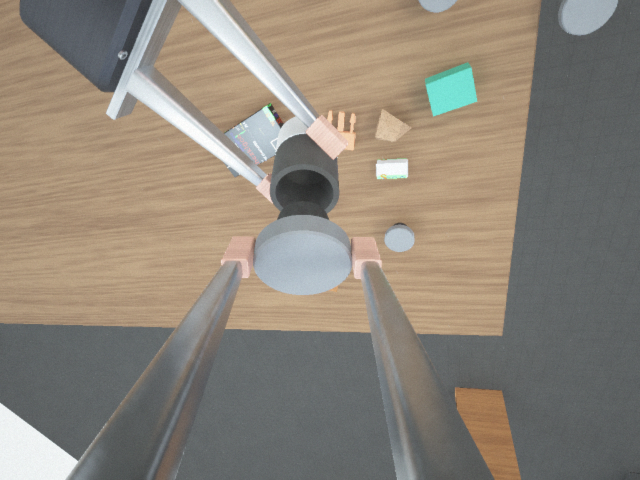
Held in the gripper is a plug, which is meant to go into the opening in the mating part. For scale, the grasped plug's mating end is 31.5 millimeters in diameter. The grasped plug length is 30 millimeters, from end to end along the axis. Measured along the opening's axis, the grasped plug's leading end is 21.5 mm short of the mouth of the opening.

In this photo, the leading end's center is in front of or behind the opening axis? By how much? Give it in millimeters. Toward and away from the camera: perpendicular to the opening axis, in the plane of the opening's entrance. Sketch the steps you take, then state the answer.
Leading end at [303, 220], opening at [304, 194]
Gap along the axis ≈ 21.5 mm
Pushed straight in, it lands at [304, 193]
Its miss has a component of 0.0 px toward the viewer
Scale that way ≈ 1.45 px/mm
Offset = 0.0 / 1.45 = 0.0 mm
Answer: 0.0 mm
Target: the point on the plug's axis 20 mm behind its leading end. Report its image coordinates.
[303, 250]
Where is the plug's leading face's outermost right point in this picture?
[328, 221]
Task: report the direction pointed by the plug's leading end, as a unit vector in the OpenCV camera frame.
[-0.03, -0.73, 0.69]
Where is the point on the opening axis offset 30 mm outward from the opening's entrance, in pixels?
[302, 232]
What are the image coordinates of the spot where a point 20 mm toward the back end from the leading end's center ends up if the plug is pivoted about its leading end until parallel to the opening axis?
[301, 250]
